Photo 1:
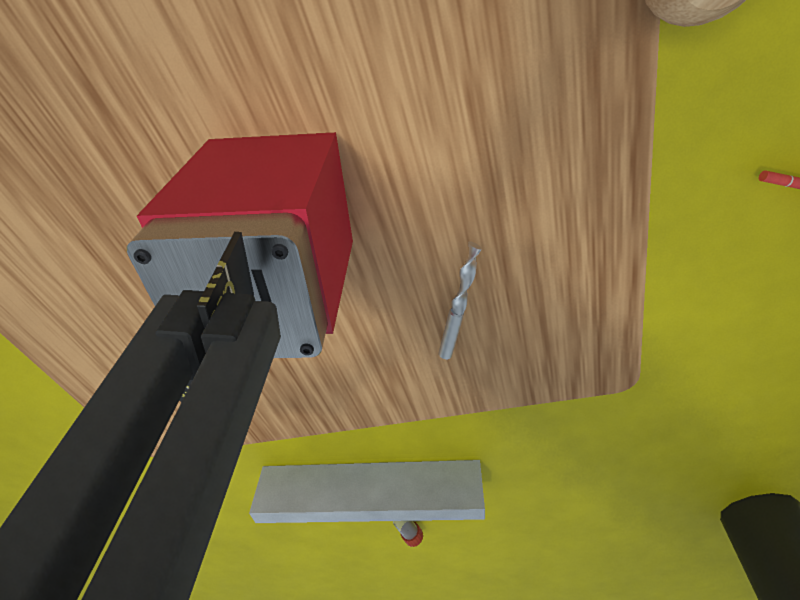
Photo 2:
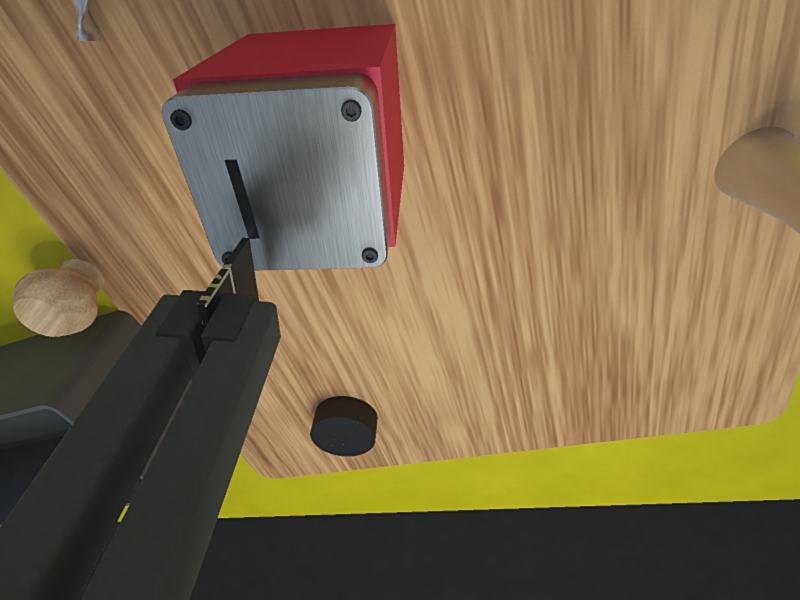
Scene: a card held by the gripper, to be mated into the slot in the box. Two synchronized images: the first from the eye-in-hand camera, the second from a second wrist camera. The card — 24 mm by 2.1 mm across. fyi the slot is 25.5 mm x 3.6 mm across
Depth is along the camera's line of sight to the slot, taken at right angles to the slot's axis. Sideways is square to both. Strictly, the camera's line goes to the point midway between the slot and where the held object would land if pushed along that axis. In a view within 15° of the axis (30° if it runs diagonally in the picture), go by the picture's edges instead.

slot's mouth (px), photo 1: (265,299)
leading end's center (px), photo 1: (245,264)
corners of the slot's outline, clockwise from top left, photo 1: (250,269), (261,269), (279,326), (269,326)
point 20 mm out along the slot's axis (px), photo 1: (249,340)
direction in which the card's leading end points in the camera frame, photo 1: [0.02, -0.66, 0.75]
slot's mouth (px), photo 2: (243,201)
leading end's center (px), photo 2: (251,271)
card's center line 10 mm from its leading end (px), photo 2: (240,290)
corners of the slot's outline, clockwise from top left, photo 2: (224,159), (236,159), (259,238), (248,238)
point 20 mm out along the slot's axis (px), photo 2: (219,236)
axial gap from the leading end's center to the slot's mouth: 7 mm
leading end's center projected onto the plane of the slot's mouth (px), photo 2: (258,258)
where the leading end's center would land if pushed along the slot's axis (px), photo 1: (251,250)
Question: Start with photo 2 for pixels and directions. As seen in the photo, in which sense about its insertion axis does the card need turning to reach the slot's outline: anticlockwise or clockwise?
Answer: anticlockwise
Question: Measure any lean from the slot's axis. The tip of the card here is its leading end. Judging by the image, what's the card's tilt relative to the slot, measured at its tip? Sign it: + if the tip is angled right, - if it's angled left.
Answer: 2°
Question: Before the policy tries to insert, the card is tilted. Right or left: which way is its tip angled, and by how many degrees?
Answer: Right, 2 degrees
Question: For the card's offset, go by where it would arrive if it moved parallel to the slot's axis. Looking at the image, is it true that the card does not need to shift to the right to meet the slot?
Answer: Yes
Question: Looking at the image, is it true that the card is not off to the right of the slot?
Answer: No
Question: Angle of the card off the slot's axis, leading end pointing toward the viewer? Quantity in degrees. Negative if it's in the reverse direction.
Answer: -1
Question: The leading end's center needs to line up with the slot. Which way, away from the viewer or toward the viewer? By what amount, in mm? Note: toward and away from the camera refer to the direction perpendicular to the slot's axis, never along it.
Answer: 16 mm toward
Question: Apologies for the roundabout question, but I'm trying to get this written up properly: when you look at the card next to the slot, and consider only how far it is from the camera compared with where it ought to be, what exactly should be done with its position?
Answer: Move it closer to the camera
